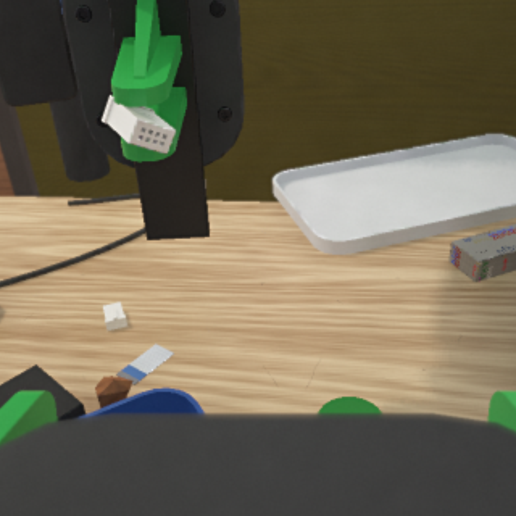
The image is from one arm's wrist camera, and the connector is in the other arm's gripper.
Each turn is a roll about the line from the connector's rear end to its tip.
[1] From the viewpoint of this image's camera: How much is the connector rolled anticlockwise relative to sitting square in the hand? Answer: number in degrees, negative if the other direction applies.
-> -30
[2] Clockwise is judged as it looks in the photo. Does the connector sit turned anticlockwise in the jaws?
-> no
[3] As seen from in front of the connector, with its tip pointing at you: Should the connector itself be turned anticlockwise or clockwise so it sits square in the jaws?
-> anticlockwise
